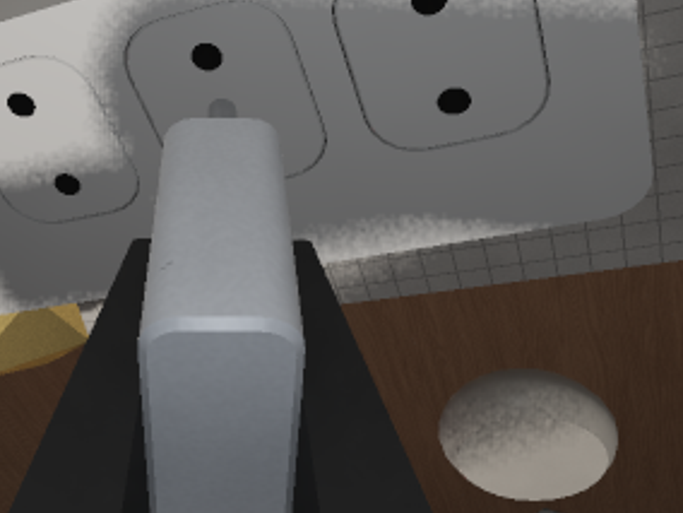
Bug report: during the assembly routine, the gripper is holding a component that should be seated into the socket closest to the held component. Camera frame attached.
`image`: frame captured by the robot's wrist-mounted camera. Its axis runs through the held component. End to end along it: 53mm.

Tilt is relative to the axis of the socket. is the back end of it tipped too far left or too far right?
right
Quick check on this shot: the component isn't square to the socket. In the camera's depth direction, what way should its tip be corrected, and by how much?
Toward the camera, 4.3°
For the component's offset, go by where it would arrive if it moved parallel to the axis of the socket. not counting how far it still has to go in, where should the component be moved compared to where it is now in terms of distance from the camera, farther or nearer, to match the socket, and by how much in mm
nearer, 2.2 mm
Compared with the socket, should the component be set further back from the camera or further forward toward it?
Further forward
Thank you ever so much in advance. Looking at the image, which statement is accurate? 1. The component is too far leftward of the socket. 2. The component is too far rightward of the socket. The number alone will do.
2
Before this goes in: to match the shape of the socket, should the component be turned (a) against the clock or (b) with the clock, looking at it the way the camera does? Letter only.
a
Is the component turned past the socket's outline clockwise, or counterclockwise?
clockwise
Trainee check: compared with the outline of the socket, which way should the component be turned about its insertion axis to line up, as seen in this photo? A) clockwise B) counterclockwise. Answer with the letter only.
B
